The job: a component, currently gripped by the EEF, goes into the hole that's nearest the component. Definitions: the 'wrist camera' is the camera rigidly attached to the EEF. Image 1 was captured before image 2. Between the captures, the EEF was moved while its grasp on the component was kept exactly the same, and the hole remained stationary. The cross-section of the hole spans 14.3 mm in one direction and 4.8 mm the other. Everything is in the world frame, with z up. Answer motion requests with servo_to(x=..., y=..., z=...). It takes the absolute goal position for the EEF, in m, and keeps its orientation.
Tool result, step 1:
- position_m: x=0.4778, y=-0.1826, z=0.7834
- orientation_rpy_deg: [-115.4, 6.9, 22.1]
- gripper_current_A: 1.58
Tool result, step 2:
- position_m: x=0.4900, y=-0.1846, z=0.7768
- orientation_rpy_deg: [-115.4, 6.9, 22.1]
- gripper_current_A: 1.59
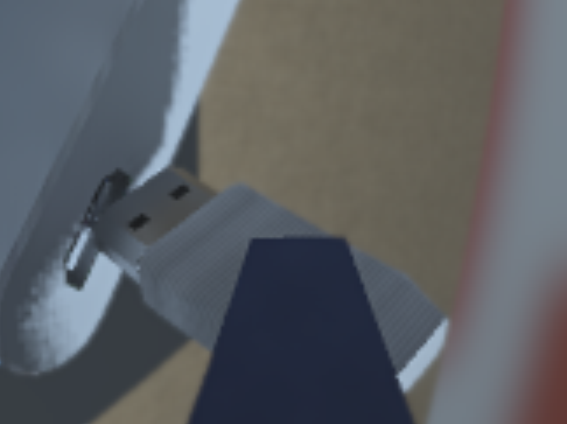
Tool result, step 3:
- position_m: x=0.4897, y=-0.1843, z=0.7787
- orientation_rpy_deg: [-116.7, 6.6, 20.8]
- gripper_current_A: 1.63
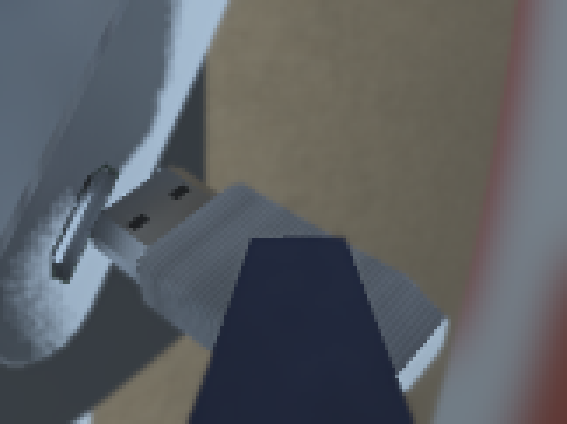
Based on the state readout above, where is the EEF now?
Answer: x=0.4897, y=-0.1843, z=0.7787
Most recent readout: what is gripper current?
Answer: 1.63 A
